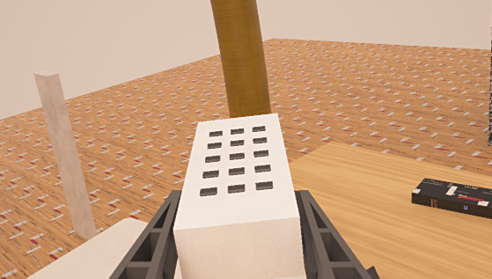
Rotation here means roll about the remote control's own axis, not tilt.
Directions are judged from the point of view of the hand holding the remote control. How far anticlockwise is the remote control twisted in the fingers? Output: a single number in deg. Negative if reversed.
6.9
